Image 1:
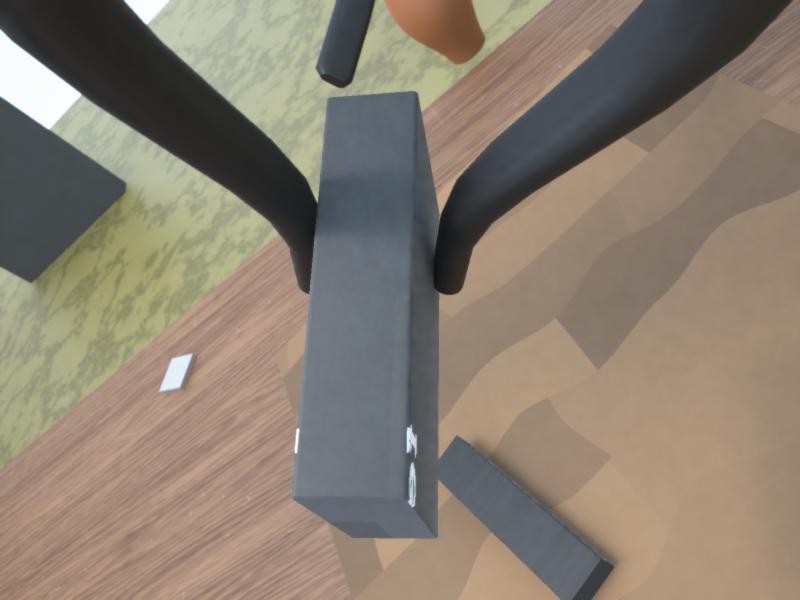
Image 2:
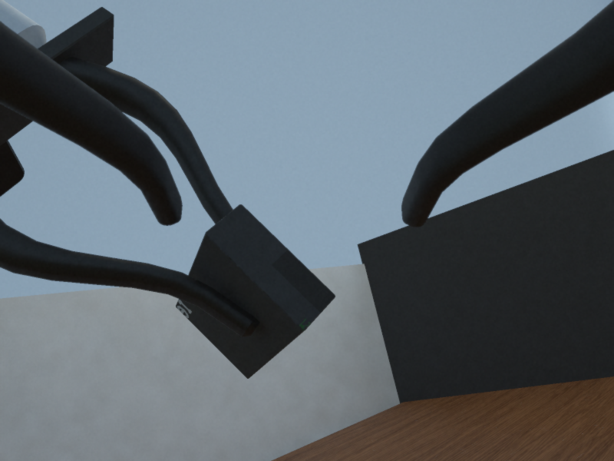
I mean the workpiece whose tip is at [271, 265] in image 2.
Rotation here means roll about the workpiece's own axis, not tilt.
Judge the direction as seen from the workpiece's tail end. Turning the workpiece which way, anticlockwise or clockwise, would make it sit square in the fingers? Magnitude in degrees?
9.8° clockwise
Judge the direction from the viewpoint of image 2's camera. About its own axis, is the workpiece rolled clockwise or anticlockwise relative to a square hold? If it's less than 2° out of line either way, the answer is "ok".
Clockwise
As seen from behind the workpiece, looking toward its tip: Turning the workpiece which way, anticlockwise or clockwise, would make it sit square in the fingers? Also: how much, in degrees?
9.8° clockwise
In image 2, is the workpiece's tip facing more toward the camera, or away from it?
Toward
